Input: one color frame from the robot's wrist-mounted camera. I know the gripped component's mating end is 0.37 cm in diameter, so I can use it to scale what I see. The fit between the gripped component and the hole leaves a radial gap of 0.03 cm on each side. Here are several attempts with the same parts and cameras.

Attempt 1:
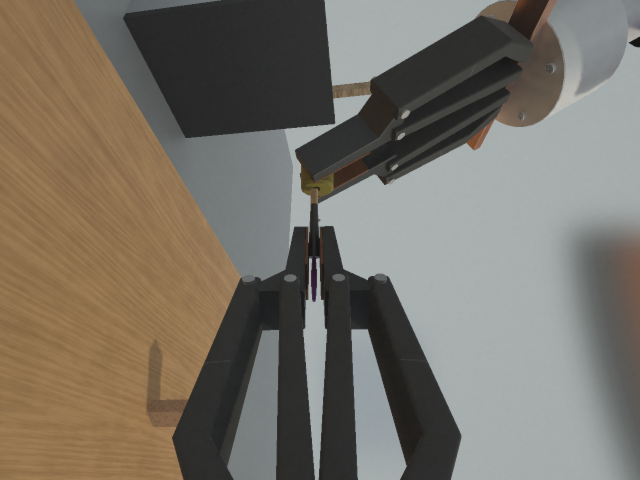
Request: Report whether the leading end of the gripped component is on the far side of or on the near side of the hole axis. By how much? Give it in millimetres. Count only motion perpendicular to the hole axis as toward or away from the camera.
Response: 0 mm
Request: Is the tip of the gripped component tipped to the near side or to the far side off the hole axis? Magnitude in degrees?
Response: Near side, 8°
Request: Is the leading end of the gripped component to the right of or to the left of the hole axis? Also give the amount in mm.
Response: Left, 1 mm
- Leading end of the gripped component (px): [314, 189]
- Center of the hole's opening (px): [316, 189]

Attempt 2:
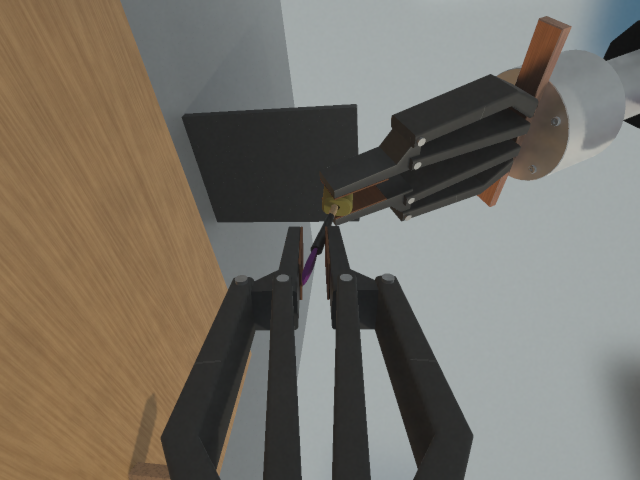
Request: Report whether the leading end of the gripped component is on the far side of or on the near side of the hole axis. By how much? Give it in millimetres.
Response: Near side, 1 mm
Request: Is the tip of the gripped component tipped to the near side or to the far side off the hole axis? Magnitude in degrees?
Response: Far side, 6°
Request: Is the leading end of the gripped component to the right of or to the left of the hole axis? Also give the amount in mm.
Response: 0 mm
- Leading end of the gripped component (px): [334, 206]
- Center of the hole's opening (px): [335, 207]
